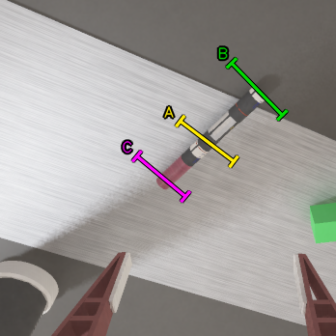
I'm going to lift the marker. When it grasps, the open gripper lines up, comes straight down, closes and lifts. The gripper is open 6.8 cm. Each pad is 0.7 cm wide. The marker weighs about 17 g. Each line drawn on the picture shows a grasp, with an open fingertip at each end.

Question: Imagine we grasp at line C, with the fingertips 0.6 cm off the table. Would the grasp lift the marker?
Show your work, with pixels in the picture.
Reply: Open fingertips: [137, 156] and [185, 196]
Way in: clear.
The fingers overlap it by 1.0 cm from their tips.
Width at the pads: 1.5 cm
Once gripped, the pads press on it head-on.
Weight: about 17 g
Center of mass: [206, 142], 6.5 cm horizontally from the middle of where it's gripped
The pads can hold that.
Answer: Yes
